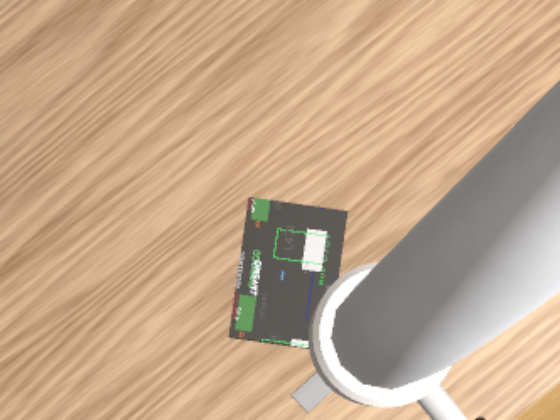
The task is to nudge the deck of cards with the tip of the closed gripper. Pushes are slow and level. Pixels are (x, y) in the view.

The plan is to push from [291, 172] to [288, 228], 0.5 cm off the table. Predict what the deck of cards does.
It slides along with almost no turn.
